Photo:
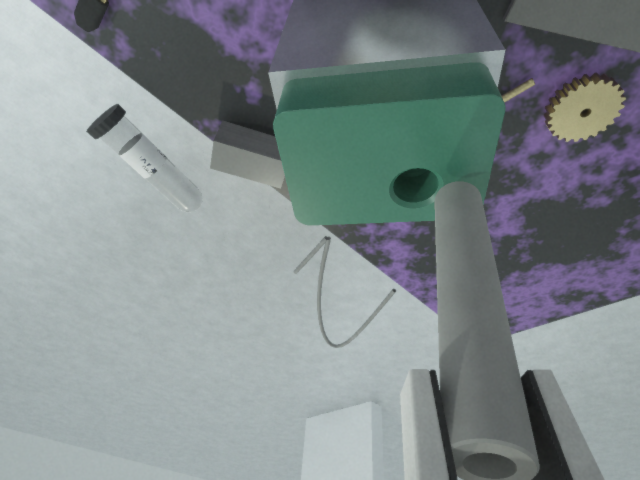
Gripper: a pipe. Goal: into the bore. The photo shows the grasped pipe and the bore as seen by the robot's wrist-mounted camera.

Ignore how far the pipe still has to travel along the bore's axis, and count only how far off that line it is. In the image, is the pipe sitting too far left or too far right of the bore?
Right

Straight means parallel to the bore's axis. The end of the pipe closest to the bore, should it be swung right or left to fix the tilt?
It should be swung left.

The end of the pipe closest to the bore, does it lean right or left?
It leans right.

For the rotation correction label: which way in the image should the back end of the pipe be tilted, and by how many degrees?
Right, 4°

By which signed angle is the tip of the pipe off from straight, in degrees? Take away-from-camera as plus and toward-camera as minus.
+13°

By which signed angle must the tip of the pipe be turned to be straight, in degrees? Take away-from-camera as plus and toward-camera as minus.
-13°

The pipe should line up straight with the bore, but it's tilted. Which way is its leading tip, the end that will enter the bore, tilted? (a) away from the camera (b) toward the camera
a
